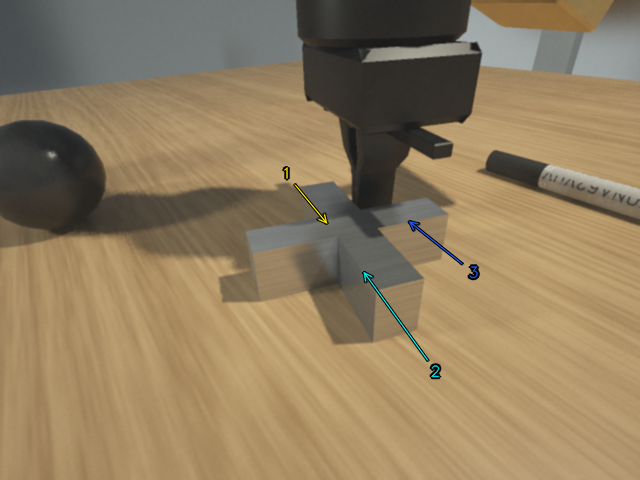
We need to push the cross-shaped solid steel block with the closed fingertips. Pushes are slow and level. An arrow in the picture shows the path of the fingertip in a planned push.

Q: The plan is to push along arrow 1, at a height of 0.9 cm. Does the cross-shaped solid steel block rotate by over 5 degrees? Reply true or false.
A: false
